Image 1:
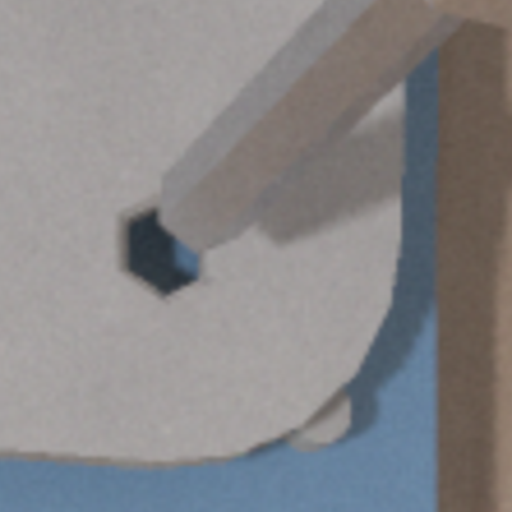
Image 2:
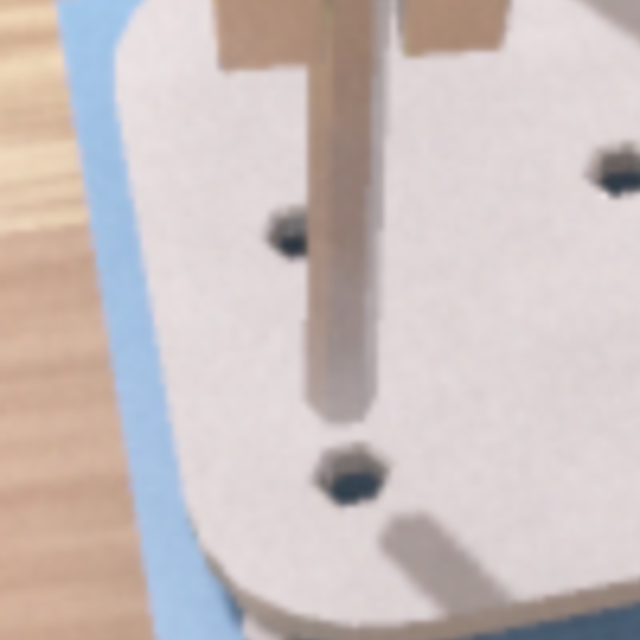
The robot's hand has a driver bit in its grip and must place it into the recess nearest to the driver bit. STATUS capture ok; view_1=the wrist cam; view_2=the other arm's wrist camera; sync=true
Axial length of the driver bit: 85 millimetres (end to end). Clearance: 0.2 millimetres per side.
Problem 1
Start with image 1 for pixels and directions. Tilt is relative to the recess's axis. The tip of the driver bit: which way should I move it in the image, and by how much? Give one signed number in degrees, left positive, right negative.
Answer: -7°
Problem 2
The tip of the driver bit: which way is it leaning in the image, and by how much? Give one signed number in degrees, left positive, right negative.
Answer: 7°
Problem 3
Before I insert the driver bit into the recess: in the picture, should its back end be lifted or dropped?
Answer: Dropped
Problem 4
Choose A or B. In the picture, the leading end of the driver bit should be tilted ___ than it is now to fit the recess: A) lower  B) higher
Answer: B
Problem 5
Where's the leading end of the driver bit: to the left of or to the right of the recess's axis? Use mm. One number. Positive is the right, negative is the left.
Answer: 0.0
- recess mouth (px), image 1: (167,246)
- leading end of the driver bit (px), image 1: (196,210)
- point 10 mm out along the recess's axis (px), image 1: (195,212)
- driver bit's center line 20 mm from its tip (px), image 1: (297,108)
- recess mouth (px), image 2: (352,474)
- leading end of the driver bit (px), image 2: (340,401)
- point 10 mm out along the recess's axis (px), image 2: (341,405)
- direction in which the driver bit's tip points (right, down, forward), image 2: [-0.01, 0.62, 0.79]
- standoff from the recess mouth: 10.6 mm
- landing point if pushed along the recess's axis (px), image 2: (352,474)
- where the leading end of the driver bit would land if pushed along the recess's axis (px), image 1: (167,246)
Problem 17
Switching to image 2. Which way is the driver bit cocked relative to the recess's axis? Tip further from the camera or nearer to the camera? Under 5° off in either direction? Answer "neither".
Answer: further
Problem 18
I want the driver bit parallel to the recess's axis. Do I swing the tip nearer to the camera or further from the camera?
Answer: nearer
